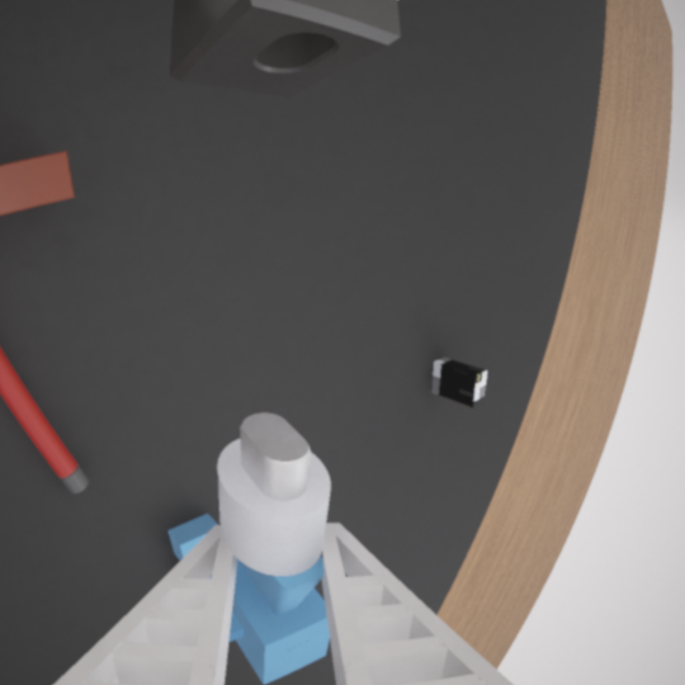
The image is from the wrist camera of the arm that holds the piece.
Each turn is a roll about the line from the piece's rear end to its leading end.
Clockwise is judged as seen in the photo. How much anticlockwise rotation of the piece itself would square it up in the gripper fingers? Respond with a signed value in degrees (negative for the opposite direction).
-29

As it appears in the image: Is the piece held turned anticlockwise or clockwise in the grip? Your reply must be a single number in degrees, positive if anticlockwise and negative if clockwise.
29

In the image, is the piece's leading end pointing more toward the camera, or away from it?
Toward
